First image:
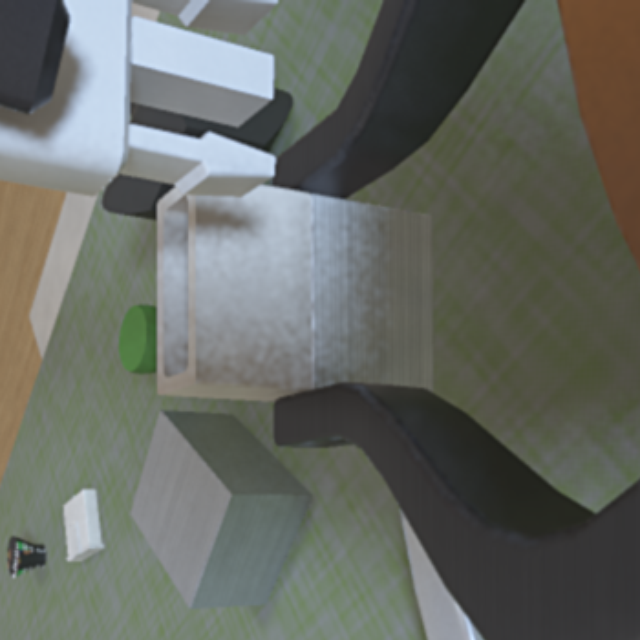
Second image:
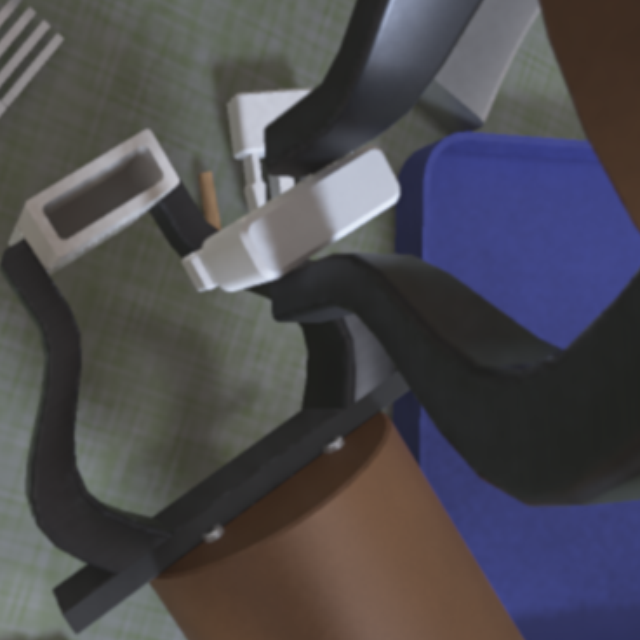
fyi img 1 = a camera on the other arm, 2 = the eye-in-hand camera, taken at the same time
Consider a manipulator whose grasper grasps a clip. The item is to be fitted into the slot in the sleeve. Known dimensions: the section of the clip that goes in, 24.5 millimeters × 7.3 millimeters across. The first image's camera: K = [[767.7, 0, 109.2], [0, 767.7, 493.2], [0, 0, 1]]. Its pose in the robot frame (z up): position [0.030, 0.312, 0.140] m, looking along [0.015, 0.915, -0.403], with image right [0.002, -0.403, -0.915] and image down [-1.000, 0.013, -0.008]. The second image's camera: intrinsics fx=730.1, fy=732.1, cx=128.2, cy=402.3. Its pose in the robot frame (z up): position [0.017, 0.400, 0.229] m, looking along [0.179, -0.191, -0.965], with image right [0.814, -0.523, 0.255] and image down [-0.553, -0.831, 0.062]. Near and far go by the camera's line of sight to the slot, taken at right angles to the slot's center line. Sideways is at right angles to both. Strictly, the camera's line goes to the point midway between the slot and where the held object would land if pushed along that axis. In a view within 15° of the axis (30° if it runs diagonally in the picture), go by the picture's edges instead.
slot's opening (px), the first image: [175, 288]
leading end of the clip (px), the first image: [258, 93]
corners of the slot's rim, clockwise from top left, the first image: [163, 211], [187, 192], [188, 370], [163, 379]
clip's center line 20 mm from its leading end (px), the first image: [99, 52]
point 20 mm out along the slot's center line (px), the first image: [43, 273]
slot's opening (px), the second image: [104, 192]
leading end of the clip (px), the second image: [233, 249]
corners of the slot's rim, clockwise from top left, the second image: [39, 207], [145, 142], [166, 178], [62, 242]
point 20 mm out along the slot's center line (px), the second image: [128, 163]
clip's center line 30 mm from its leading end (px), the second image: [304, 218]
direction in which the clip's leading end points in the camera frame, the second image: [-0.25, -0.03, 0.97]
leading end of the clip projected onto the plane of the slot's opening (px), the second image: [231, 249]
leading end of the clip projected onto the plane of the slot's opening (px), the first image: [264, 94]
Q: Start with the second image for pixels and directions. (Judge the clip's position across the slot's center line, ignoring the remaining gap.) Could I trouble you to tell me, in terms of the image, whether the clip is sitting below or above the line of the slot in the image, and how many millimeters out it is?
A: Below, 10.1 mm
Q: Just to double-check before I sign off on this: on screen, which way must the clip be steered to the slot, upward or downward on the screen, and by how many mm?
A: Upward, 10.1 mm
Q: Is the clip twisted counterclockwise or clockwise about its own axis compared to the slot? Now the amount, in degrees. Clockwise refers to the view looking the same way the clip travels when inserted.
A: clockwise, 1.3°
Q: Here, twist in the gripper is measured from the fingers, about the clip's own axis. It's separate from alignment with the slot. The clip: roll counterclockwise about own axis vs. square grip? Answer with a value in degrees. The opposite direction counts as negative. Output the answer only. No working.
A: 30.4
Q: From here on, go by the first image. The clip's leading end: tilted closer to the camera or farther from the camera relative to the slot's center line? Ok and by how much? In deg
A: 0.0°
